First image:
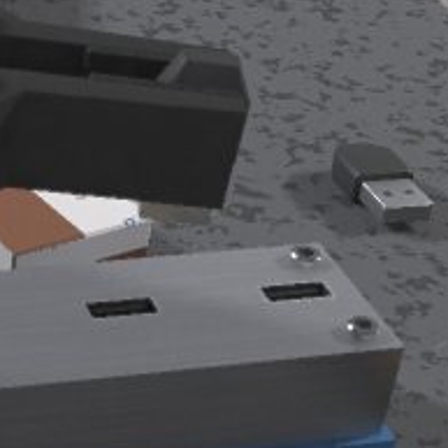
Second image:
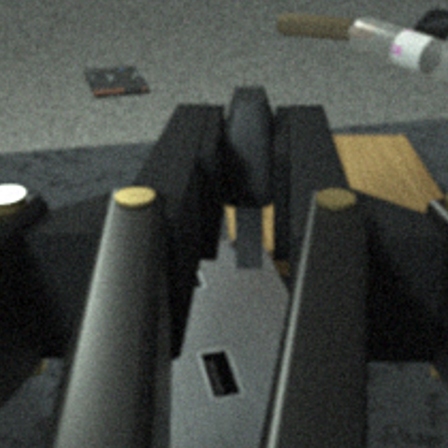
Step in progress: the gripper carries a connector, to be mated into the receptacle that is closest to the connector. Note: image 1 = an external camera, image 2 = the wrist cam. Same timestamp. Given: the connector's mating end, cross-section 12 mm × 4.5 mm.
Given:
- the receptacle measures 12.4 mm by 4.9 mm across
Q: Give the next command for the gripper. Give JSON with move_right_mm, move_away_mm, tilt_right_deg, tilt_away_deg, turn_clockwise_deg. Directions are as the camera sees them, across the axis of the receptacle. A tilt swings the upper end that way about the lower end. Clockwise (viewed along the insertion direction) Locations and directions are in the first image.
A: {"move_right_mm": -6.3, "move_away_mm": 3.9, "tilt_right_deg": -4, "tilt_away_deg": -2, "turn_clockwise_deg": -17}
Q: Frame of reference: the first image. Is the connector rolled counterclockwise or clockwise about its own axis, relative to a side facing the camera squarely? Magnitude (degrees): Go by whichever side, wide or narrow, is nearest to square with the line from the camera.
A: Counterclockwise, 11 degrees
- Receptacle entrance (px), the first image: (121, 308)
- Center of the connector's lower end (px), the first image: (173, 217)
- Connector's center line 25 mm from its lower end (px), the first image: (205, 81)
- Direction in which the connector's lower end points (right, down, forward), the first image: [-0.09, 0.83, 0.55]
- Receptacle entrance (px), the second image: (220, 373)
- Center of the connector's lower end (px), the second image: (250, 253)
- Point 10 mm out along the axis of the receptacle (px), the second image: (220, 329)
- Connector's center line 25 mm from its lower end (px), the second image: (249, 118)
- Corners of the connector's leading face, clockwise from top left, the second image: (239, 237), (263, 237), (262, 270), (235, 270)
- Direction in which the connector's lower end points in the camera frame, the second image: [-0.01, 0.92, 0.38]
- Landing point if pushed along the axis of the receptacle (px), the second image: (247, 354)
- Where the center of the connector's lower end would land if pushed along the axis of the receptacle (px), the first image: (155, 325)
